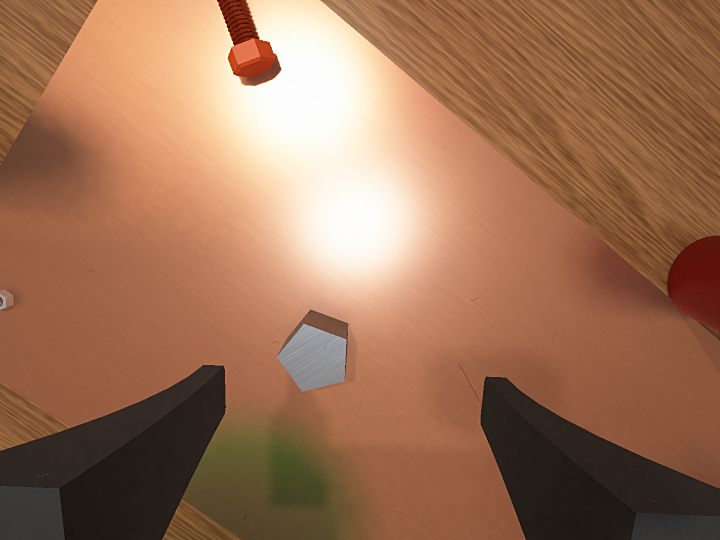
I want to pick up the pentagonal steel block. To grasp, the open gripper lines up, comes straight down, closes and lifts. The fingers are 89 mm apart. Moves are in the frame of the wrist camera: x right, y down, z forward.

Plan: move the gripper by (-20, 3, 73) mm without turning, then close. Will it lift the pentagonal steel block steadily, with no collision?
Yes

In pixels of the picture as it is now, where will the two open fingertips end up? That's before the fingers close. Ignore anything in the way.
(233, 353) and (402, 360)

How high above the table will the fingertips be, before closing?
15 mm
